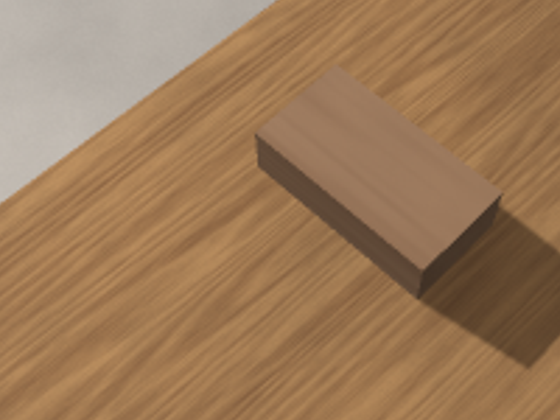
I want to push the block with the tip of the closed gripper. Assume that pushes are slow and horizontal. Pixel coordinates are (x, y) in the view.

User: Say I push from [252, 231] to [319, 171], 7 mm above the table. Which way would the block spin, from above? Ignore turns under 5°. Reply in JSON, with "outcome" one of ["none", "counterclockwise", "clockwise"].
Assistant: {"outcome": "clockwise"}
